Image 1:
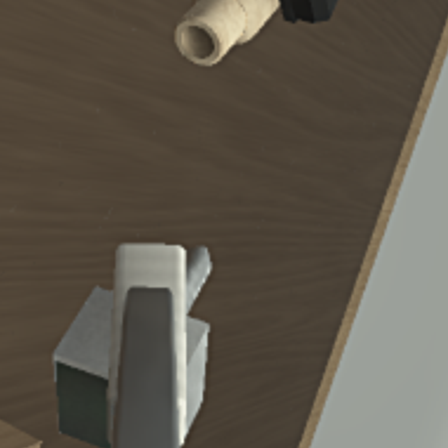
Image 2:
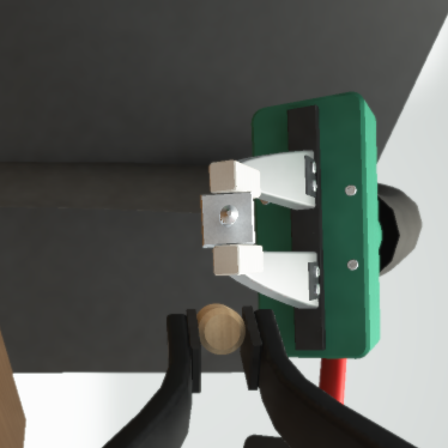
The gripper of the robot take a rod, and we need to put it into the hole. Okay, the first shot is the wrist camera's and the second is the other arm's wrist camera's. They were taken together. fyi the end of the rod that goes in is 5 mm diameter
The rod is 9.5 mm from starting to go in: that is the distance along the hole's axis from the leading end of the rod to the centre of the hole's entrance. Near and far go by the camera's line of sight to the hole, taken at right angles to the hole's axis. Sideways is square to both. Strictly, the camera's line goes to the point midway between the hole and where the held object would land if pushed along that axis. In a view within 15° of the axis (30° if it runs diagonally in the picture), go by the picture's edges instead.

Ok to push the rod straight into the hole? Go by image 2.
No. Swing the rod's rear end 5° left, pivoting on its leading end. Move the rod 0.54 cm left and 2.95 cm toward the bottom of the picture. Then slide it straight in.
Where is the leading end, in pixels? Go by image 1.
(202, 249)
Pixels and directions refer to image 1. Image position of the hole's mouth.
(197, 42)
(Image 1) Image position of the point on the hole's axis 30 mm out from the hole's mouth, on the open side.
(87, 164)
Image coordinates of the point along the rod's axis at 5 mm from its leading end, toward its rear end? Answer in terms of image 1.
(190, 271)
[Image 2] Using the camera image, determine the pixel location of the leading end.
(229, 212)
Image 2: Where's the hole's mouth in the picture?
(212, 321)
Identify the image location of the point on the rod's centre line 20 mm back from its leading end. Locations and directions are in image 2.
(227, 218)
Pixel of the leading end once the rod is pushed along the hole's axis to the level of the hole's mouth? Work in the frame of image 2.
(233, 209)
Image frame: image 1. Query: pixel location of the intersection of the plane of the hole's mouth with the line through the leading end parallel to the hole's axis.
(229, 211)
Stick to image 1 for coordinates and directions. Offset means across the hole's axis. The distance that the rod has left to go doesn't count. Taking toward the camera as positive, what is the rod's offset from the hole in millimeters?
-23.1 mm
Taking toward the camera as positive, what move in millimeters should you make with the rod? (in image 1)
23.1 mm
